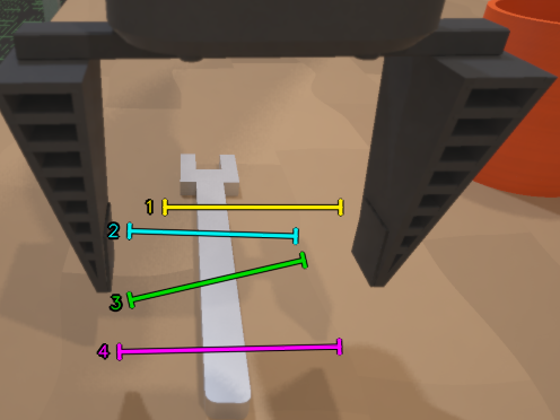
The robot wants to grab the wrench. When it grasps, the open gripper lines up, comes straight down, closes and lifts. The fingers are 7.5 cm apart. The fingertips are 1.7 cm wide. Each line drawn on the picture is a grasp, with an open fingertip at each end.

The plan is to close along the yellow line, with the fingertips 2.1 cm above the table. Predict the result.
The fingers miss it, and close on air.
